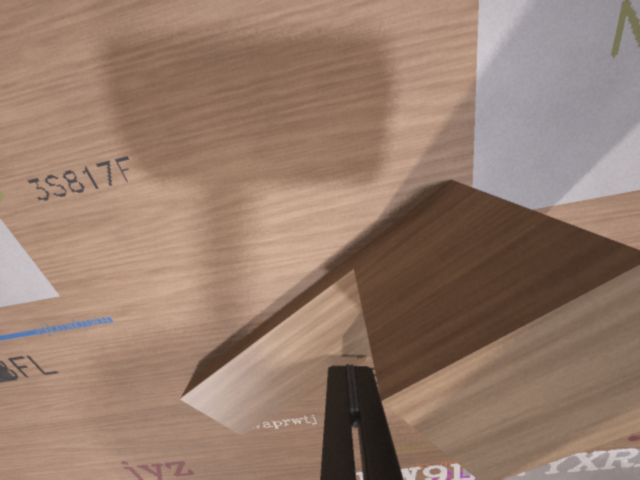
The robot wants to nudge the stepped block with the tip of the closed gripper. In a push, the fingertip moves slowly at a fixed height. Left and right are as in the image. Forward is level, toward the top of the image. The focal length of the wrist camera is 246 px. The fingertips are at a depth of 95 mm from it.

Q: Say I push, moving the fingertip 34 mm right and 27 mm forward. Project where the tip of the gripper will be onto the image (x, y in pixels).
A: (452, 320)

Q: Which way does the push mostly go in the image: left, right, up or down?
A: right

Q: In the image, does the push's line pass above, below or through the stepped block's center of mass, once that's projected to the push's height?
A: Below it

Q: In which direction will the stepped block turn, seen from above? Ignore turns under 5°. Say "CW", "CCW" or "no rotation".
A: CCW

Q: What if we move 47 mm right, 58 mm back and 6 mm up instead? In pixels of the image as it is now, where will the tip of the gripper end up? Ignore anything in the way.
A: (447, 476)

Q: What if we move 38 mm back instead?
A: (345, 431)
